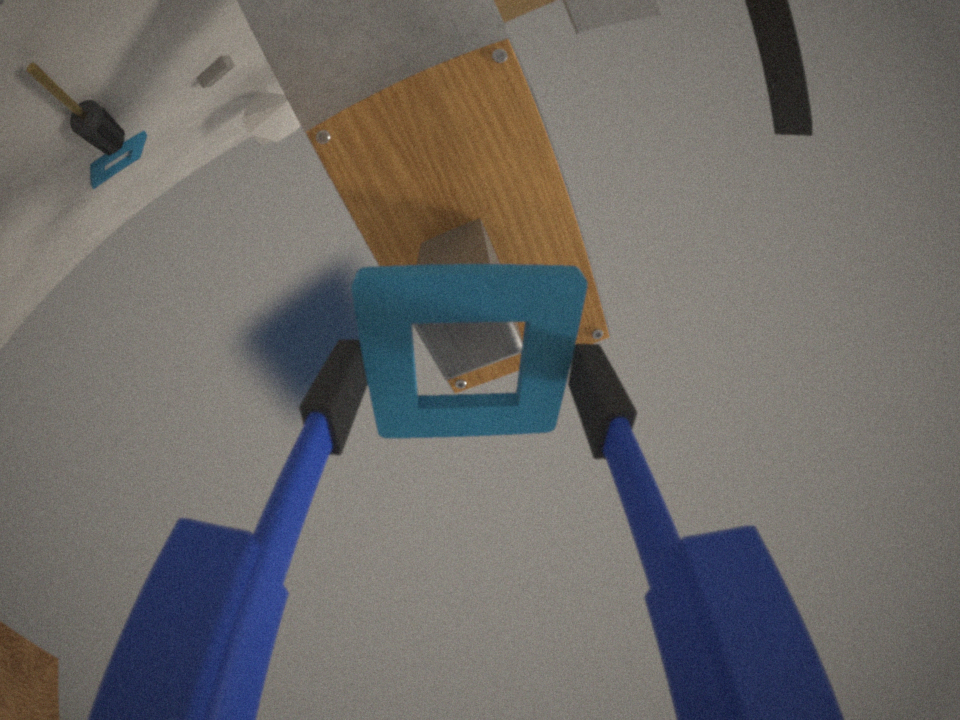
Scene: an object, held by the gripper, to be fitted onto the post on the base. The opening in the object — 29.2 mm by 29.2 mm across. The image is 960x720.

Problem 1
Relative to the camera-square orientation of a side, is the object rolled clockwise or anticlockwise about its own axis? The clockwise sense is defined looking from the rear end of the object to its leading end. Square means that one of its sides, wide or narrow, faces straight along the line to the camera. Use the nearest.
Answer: Clockwise
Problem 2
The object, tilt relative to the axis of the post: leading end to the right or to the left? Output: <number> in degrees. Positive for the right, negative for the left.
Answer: -1.3
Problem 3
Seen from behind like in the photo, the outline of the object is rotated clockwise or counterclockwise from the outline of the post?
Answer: clockwise
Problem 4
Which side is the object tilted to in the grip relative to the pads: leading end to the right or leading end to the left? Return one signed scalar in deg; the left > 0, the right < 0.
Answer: +4.2
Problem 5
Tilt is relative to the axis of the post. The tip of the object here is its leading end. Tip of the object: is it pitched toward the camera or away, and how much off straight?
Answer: Toward, 3.6°
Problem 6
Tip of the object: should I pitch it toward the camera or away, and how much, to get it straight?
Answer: Away, 3.6°
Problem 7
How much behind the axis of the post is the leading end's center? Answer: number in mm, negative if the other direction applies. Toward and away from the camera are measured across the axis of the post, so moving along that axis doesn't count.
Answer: +4.3
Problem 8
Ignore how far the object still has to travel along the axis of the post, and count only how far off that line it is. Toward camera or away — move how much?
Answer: 4.3 mm toward the camera.
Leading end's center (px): (468, 355)
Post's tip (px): (467, 337)
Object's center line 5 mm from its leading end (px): (469, 367)
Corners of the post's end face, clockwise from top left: (415, 320), (489, 291), (517, 352), (449, 377)
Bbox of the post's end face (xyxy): [415, 291, 517, 377]
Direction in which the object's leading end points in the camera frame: [-0.09, -0.63, 0.77]
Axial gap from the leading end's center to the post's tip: 2.5 mm
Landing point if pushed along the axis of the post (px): (467, 350)
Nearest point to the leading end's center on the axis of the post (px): (468, 342)
